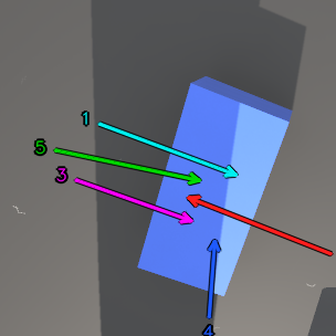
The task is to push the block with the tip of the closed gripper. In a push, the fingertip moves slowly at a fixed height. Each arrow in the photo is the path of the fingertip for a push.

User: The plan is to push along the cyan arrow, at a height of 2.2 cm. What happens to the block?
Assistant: It slides, and turns clockwise by about 40° (seen from above).

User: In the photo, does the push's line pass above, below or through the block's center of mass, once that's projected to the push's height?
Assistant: Above it

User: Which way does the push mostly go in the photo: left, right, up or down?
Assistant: right

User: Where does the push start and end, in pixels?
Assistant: From (99, 123) to (235, 174)
